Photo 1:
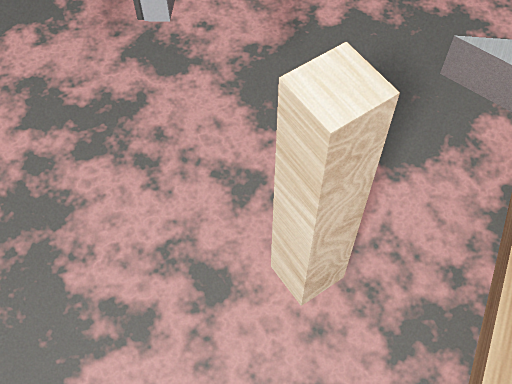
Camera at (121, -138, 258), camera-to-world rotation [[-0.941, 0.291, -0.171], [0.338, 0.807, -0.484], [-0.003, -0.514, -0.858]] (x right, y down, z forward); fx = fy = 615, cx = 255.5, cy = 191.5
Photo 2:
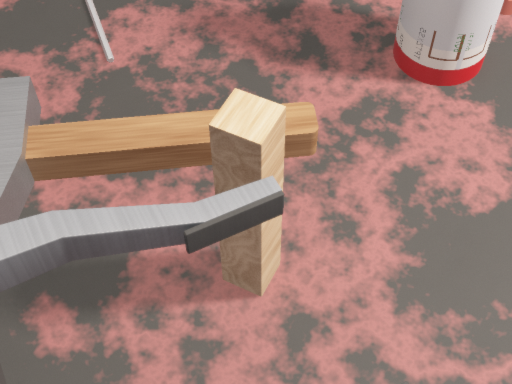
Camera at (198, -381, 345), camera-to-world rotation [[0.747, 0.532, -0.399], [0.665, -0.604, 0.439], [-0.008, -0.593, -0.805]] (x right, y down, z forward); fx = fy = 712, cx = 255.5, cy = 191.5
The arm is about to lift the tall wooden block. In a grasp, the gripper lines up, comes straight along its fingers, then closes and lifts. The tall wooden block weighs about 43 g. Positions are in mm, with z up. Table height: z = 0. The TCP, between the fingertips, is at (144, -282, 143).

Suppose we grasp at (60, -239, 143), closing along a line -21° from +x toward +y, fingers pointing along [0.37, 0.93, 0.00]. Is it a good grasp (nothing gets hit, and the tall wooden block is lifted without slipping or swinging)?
No
